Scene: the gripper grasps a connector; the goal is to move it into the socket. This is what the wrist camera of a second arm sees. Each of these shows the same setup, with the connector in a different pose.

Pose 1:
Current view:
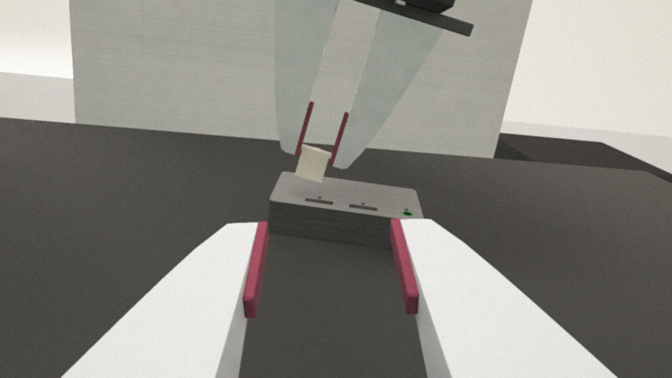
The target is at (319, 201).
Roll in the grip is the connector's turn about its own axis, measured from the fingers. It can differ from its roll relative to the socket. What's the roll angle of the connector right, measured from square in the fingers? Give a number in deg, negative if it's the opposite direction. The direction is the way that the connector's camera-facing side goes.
0
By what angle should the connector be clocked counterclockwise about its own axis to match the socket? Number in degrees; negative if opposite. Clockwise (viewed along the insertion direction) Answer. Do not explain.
0

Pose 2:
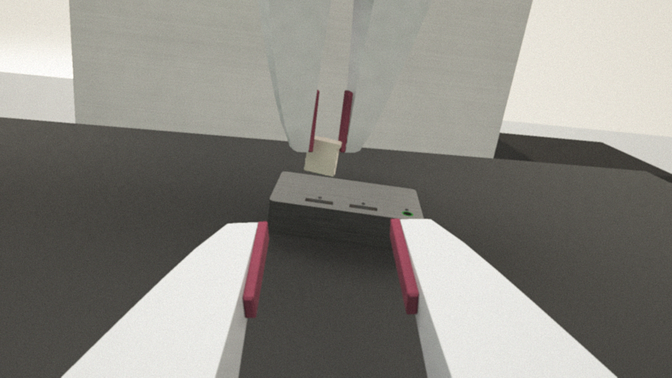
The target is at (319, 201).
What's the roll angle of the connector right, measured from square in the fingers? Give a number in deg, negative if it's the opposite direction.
-32
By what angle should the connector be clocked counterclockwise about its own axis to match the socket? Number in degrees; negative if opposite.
8
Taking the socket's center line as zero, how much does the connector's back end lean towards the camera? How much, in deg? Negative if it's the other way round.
4

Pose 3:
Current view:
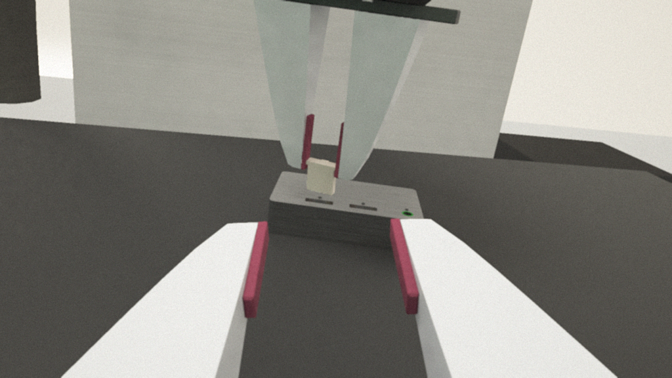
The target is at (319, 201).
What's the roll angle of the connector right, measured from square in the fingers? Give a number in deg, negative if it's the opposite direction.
0
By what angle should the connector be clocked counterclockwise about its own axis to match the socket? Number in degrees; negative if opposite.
17
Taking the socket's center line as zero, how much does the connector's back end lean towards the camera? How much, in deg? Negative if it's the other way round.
7

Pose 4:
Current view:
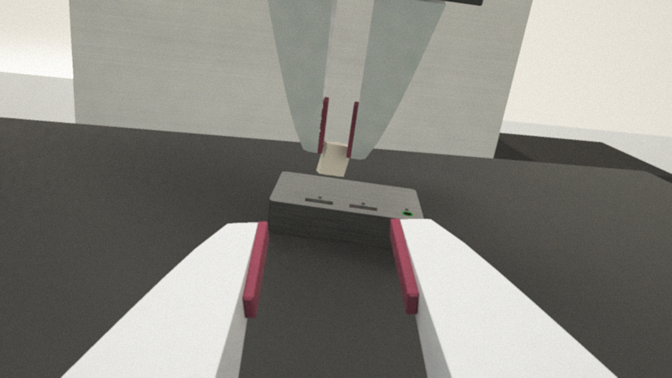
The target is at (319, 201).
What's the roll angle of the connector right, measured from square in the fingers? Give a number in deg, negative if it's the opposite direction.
31
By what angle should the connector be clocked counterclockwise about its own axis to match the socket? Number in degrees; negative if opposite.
-29
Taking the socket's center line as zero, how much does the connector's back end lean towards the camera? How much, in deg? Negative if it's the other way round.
-3

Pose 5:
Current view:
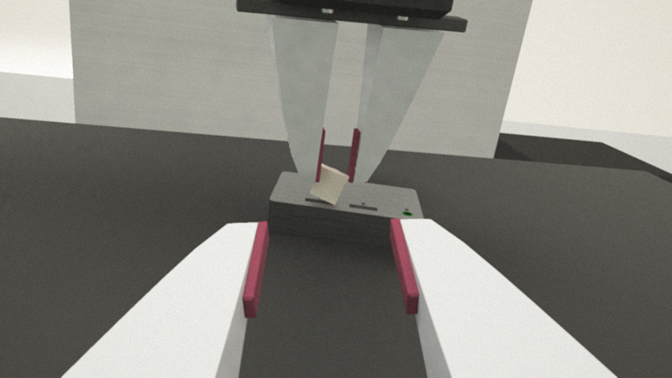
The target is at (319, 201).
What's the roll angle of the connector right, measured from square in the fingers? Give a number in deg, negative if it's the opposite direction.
-23
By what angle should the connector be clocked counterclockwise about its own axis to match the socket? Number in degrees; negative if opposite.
6
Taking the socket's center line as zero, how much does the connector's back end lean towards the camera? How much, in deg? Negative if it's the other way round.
0

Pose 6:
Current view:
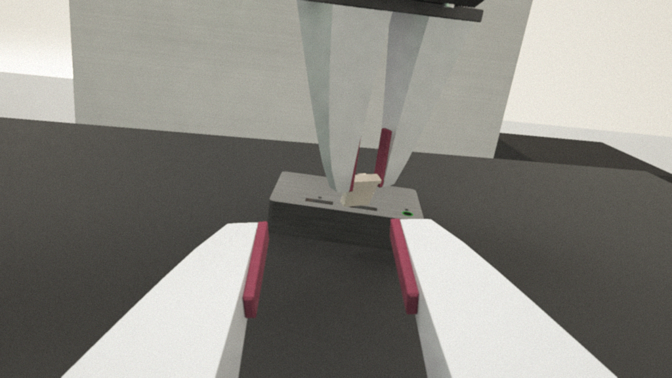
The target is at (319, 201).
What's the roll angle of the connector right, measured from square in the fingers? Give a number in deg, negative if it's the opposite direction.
-8
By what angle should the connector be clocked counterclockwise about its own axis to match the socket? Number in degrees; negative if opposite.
-30
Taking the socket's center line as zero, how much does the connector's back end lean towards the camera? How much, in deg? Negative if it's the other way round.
18

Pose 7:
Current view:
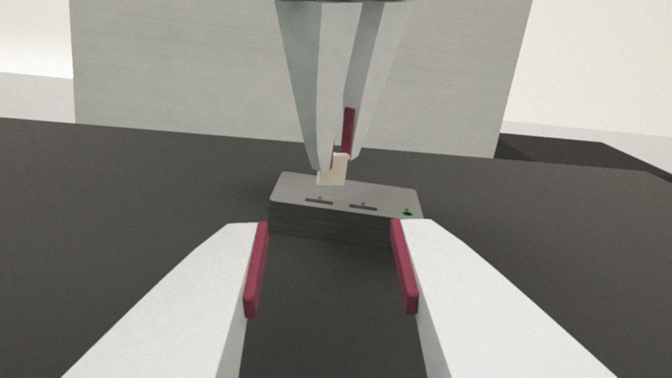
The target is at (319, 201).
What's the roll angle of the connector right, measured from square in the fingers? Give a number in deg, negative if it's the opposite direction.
-31
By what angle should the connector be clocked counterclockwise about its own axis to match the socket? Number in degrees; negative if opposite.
-27
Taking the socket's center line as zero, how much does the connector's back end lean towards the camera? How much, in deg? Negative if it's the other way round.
0
